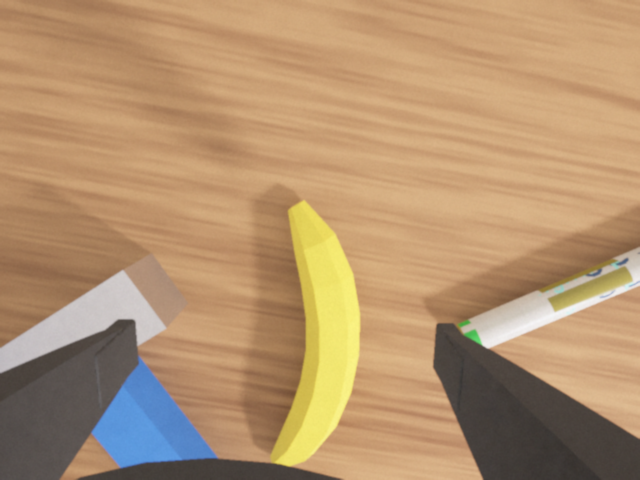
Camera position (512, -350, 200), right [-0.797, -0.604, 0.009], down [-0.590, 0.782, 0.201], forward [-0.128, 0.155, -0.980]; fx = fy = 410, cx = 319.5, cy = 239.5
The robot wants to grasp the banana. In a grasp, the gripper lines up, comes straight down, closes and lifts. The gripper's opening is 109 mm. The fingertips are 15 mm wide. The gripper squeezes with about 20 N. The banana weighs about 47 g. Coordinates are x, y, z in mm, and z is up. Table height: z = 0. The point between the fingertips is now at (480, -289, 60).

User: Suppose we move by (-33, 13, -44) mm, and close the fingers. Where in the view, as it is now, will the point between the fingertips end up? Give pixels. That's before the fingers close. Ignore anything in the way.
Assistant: (332, 361)

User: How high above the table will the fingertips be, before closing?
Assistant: 16 mm

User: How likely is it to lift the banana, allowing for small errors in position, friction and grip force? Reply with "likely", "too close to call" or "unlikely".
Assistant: too close to call

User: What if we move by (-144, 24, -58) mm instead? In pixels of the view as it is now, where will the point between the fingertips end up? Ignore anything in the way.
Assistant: (476, 473)

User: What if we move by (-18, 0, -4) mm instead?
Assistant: (325, 365)
